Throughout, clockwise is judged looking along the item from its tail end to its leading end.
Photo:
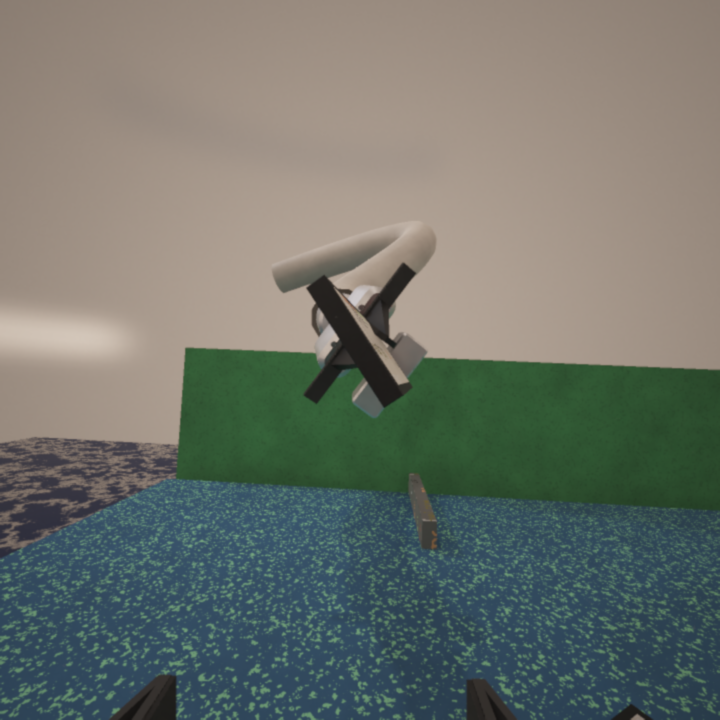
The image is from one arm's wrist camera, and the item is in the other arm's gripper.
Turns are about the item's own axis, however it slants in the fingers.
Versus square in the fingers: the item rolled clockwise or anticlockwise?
anticlockwise
